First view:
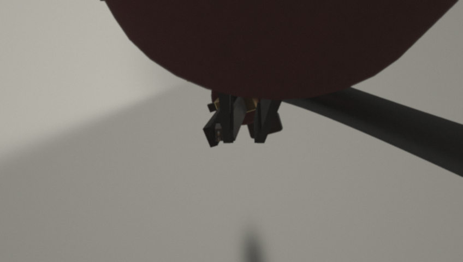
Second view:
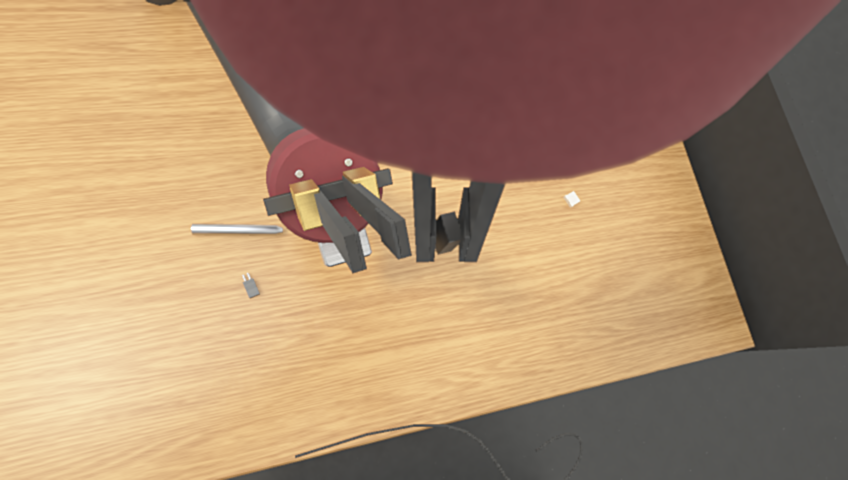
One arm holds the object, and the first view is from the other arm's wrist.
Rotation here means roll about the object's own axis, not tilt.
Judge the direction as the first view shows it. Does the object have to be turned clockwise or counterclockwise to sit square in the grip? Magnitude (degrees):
18 degrees counterclockwise

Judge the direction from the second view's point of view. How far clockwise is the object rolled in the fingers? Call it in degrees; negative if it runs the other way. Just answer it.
-18

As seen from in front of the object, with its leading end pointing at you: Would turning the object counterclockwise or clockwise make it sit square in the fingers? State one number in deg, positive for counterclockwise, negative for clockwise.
18

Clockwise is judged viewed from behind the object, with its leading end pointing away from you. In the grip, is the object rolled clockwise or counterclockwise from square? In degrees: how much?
18 degrees counterclockwise
